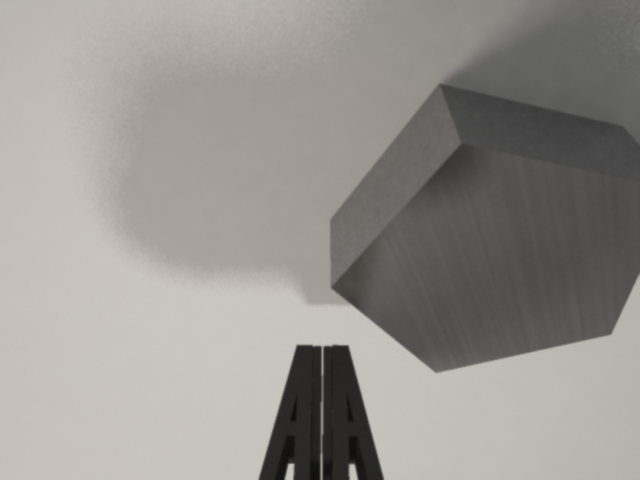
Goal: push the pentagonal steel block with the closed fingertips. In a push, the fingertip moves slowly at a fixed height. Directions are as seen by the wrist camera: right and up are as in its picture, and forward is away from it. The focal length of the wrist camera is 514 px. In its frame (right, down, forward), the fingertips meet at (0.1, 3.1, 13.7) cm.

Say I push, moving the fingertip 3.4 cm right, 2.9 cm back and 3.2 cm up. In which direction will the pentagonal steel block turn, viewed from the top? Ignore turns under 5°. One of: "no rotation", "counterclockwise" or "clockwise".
clockwise

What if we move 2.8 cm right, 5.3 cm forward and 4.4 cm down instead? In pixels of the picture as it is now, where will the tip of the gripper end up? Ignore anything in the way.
(398, 442)

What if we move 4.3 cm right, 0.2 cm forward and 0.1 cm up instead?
(481, 350)
